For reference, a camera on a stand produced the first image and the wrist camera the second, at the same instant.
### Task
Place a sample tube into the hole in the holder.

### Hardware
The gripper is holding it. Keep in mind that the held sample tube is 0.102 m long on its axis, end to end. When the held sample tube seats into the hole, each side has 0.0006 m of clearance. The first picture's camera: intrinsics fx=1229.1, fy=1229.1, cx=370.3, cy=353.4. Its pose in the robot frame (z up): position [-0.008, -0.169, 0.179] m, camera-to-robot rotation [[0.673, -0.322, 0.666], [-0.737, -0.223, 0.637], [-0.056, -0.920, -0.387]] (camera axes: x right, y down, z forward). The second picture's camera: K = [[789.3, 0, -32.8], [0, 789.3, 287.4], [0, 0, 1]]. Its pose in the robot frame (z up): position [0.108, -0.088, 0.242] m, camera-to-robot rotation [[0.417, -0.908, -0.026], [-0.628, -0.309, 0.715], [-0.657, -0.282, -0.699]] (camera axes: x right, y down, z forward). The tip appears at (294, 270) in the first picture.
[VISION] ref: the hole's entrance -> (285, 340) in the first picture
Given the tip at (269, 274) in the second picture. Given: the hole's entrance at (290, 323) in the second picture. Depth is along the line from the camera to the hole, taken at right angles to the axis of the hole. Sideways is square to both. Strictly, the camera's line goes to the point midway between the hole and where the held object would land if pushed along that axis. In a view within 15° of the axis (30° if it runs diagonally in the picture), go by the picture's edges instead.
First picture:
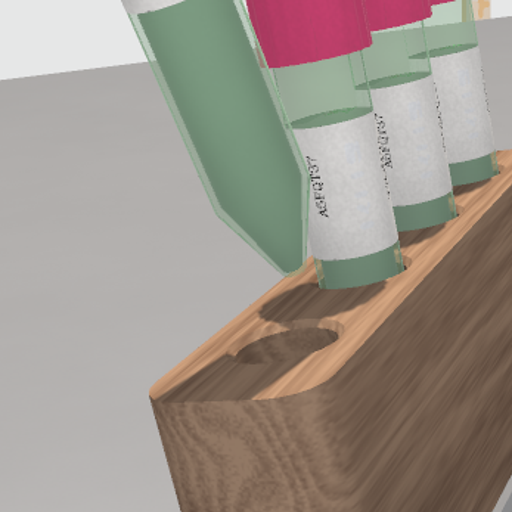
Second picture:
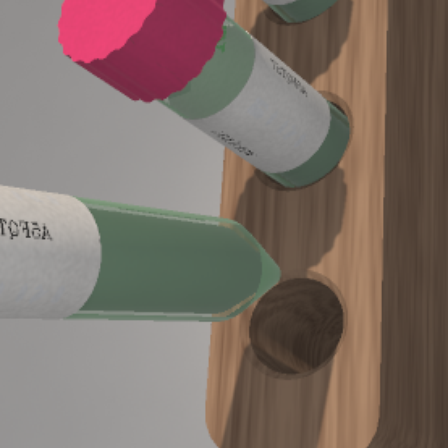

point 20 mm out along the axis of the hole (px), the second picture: (229, 294)
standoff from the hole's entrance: 10 mm
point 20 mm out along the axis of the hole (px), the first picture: (259, 227)
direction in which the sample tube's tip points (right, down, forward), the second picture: [0.81, 0.04, 0.59]
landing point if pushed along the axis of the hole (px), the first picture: (306, 326)
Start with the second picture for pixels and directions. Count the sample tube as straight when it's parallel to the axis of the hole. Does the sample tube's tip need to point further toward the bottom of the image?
Yes
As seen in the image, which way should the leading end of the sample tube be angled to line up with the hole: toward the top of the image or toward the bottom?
bottom
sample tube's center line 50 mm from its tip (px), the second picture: (58, 257)
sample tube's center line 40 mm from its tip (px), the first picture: (204, 54)
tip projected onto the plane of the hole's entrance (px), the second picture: (299, 290)
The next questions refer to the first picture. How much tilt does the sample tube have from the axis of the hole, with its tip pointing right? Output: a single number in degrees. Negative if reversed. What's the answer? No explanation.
+9
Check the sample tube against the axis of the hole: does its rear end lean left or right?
left
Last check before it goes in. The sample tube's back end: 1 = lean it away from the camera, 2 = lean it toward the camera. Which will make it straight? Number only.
1
